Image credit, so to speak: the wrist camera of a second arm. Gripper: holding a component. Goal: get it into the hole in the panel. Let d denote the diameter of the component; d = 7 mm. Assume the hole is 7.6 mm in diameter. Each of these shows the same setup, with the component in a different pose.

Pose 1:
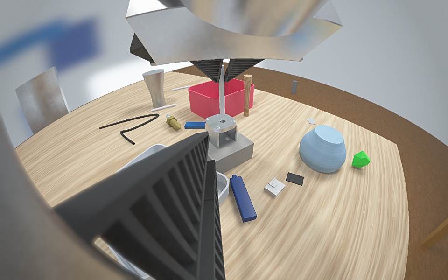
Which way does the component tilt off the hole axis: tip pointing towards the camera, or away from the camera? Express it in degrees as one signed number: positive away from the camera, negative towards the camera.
0
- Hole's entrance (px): (222,121)
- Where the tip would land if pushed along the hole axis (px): (222,121)
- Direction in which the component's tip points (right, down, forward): [0.02, 0.80, 0.60]

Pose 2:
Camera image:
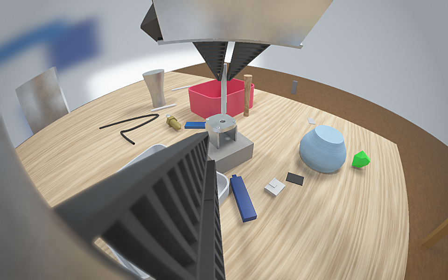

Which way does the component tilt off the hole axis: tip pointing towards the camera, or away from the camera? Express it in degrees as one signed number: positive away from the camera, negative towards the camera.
-3
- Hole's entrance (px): (222,121)
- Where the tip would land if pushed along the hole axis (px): (223,121)
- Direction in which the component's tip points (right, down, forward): [-0.01, 0.83, 0.55]

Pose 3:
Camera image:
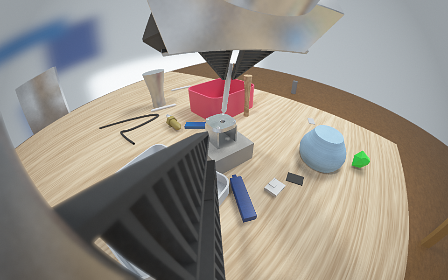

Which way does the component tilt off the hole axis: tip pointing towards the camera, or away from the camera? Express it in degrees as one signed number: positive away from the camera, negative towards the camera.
-1
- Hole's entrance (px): (222,121)
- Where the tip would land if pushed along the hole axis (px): (223,120)
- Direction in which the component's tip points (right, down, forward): [-0.12, 0.81, 0.58]

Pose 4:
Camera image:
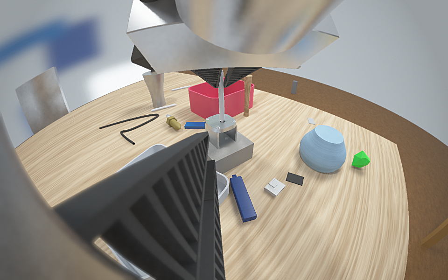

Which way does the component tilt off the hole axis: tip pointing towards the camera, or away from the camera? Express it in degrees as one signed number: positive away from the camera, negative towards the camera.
-4
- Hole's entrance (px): (222,121)
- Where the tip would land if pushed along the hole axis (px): (222,122)
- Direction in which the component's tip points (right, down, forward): [0.03, 0.84, 0.55]

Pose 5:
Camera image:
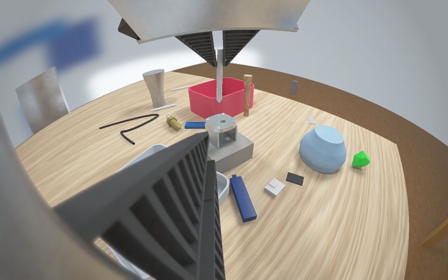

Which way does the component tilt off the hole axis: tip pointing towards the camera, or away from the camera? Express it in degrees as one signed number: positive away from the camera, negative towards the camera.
2
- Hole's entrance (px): (222,121)
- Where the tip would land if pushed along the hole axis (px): (219,121)
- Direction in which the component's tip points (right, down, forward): [-0.03, 0.79, 0.62]

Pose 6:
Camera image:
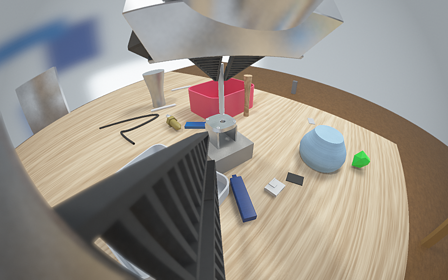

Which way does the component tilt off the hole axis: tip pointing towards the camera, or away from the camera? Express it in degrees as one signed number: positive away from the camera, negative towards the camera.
0
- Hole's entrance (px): (222,121)
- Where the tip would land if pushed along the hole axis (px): (222,121)
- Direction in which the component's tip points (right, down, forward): [0.02, 0.80, 0.60]

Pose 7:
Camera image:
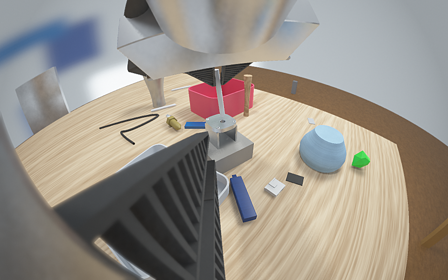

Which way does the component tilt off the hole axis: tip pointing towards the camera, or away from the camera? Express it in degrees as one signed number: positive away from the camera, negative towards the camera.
1
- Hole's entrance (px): (222,121)
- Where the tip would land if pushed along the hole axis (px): (222,118)
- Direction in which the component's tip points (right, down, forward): [0.12, 0.79, 0.61]

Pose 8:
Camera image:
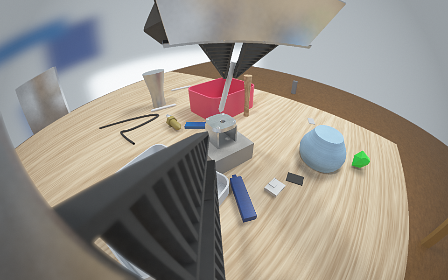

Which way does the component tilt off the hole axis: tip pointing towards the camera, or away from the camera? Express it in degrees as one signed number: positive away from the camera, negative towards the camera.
-1
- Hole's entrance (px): (222,121)
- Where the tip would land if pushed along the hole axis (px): (220,121)
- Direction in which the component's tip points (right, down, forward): [-0.24, 0.79, 0.56]
